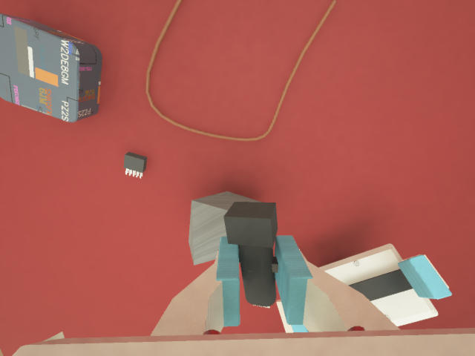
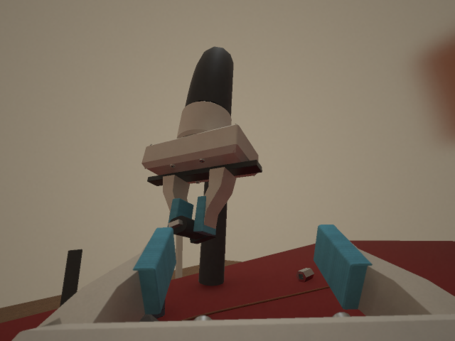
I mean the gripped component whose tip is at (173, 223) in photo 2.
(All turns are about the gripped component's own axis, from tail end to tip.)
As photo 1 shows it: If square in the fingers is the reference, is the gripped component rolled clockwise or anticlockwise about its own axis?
Clockwise
